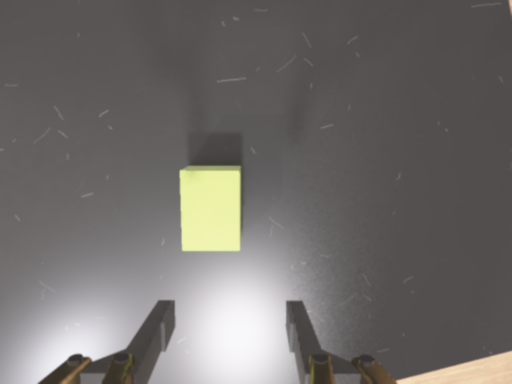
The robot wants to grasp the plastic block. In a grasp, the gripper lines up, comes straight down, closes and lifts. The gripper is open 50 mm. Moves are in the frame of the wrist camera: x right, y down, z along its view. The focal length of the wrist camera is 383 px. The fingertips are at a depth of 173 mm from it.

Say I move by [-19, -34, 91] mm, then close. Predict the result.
It's held firmly, and lifts cleanly.

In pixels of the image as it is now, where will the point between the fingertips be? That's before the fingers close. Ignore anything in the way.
[212, 222]

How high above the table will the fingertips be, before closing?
14 mm

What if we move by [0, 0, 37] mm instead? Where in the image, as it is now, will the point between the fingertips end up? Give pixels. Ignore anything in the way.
[235, 291]

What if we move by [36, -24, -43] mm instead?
[329, 284]
